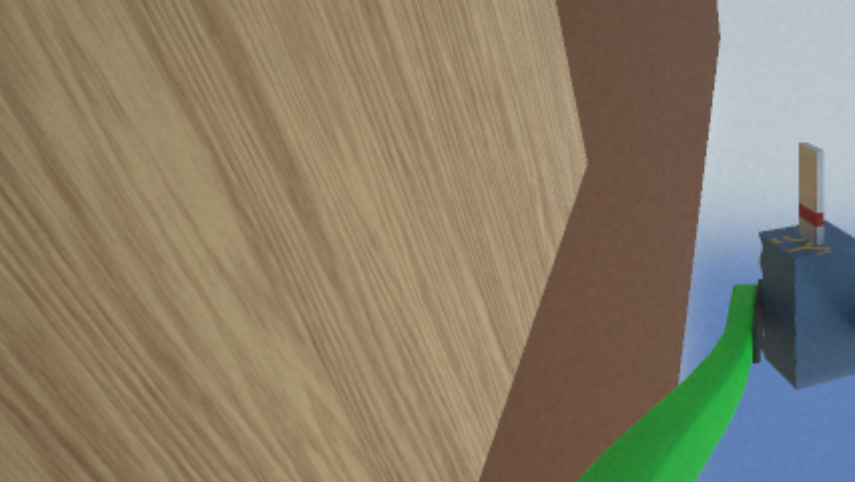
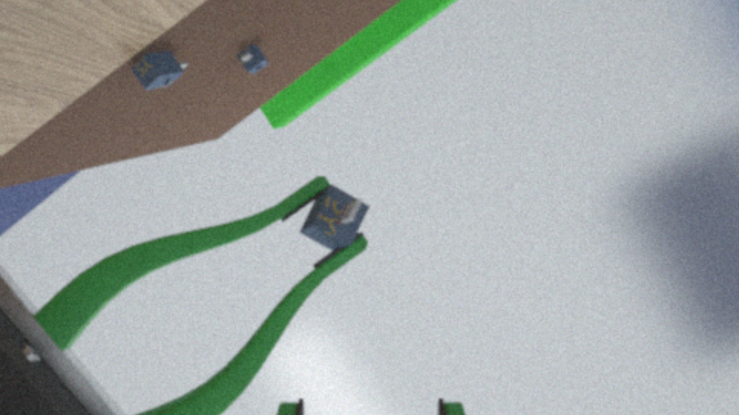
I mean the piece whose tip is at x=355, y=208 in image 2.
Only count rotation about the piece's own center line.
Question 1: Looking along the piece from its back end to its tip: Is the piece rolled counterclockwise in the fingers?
no

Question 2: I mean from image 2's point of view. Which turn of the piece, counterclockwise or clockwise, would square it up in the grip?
clockwise

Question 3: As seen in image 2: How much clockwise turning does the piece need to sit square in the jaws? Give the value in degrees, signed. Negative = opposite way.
28

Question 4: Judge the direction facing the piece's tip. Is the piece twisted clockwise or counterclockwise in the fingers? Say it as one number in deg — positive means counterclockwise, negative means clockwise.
28
